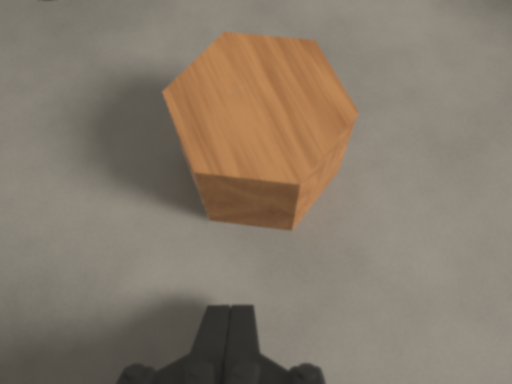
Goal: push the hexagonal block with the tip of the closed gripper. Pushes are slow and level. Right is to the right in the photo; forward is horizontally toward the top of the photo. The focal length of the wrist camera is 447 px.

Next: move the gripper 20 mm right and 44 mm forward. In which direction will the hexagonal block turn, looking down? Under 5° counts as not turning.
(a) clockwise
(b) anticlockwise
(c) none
b

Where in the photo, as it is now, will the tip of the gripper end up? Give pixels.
(291, 198)

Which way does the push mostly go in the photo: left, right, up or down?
up

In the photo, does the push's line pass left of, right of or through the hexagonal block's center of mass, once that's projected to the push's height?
Right of it

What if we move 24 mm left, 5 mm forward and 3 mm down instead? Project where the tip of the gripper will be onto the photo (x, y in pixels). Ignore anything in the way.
(157, 312)

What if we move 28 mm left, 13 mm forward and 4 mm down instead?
(150, 289)

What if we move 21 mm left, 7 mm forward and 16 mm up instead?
(155, 297)
